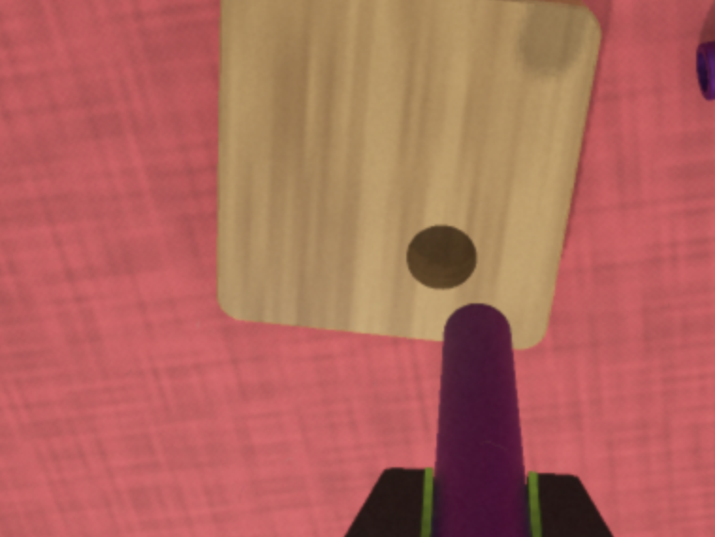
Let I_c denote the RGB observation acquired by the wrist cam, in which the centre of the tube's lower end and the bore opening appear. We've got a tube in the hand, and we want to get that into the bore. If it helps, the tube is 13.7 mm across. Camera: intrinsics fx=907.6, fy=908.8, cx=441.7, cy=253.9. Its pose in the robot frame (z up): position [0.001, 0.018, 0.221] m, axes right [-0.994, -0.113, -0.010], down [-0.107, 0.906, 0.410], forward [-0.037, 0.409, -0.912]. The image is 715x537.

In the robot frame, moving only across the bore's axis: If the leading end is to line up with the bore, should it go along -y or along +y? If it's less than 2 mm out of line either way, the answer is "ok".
+y
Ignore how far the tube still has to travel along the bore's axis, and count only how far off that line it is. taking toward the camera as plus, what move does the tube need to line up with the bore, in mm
-2.5 mm
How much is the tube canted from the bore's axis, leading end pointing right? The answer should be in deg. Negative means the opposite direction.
1
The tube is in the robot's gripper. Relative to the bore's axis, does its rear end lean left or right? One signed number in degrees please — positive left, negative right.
1
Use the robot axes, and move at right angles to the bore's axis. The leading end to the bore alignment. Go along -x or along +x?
+x
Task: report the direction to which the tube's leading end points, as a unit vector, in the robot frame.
[-0.03, 0.07, -1.00]
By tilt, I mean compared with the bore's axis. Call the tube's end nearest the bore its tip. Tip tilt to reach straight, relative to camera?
4° toward the camera.
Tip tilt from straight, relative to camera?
4° away from the camera.
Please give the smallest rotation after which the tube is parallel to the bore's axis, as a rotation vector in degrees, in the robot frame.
[-4, -2, 0]
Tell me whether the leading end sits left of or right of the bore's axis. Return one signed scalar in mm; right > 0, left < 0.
7.7
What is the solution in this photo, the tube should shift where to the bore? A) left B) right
A
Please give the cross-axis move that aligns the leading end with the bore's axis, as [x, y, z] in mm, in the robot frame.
[7.3, 3.5, 0.0]
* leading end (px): [477, 334]
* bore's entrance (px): [441, 257]
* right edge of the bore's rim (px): [477, 257]
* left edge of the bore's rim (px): [406, 258]
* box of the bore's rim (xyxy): [406, 225, 477, 289]
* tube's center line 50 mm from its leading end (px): [479, 476]
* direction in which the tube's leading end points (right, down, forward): [0.03, -0.34, 0.94]
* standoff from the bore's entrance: 42.9 mm
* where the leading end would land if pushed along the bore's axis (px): [472, 248]
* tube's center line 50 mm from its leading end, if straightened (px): [485, 495]
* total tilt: 4 deg
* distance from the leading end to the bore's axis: 8.1 mm
